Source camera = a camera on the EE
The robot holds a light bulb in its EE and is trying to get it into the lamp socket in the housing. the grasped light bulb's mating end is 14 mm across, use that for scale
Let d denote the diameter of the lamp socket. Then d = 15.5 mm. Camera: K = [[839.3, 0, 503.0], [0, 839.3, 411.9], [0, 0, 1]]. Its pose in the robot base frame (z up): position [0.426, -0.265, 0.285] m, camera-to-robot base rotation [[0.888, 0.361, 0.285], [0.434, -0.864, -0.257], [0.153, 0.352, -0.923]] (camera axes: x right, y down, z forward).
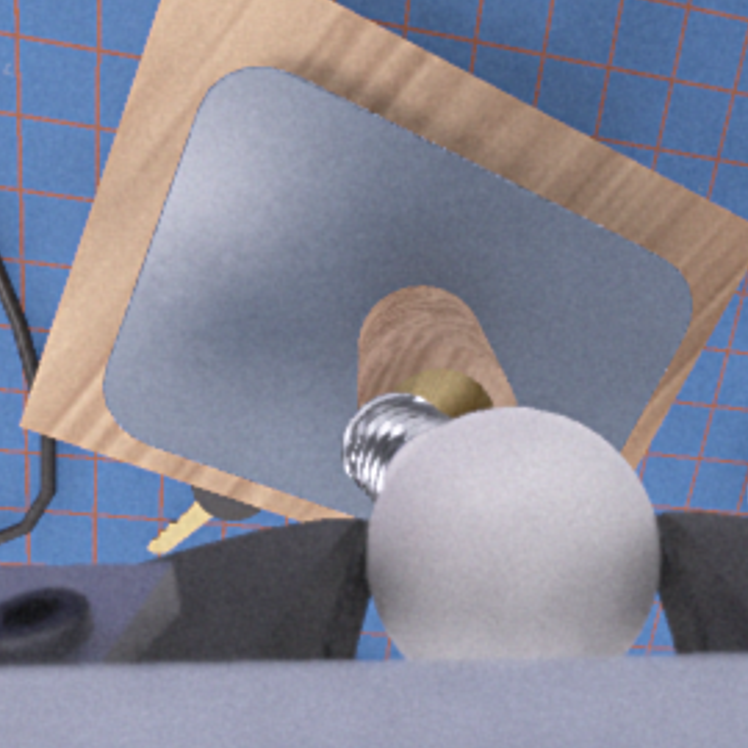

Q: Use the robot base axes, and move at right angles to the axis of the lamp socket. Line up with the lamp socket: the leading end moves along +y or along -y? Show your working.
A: Move right ≈ 6.4 mm, along [0.85, 0.53, 0.00]
Move to the far side ≈ 0.5 mm, along [0.53, -0.85, 0.00]
y: 6.4 × 0.53 + 0.5 × -0.85 = 3.0 mm
Answer: +y
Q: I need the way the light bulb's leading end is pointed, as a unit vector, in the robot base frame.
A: [-0.32, -0.14, -0.94]
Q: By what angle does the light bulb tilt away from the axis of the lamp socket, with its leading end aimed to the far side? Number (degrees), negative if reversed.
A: -3
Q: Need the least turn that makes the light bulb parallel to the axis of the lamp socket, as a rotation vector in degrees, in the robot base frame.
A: [8, -19, 0]
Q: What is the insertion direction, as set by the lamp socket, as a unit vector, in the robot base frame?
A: [0.00, 0.00, -1.00]
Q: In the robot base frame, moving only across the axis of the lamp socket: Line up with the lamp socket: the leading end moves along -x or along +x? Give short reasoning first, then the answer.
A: Move right ≈ 6.4 mm, along [0.85, 0.53, 0.00]
Move to the far side ≈ 0.5 mm, along [0.53, -0.85, 0.00]
x: 6.4 × 0.85 + 0.5 × 0.53 = 5.7 mm
Answer: +x
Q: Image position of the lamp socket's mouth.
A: [438, 424]
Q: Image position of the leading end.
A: [391, 441]
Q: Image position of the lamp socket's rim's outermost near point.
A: [431, 369]
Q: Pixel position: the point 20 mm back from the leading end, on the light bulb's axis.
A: [462, 506]
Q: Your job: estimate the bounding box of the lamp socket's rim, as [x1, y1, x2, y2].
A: [380, 369, 496, 477]
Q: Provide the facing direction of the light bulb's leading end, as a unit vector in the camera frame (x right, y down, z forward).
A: [-0.49, -0.32, 0.81]
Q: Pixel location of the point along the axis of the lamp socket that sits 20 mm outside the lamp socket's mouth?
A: [453, 489]
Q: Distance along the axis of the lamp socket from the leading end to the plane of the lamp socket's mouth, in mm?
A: 4.4 mm
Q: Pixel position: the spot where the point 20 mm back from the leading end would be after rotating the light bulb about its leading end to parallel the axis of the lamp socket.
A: [396, 514]
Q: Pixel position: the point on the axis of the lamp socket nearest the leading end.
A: [441, 436]
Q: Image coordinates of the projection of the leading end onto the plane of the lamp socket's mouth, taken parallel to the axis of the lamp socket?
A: [390, 428]
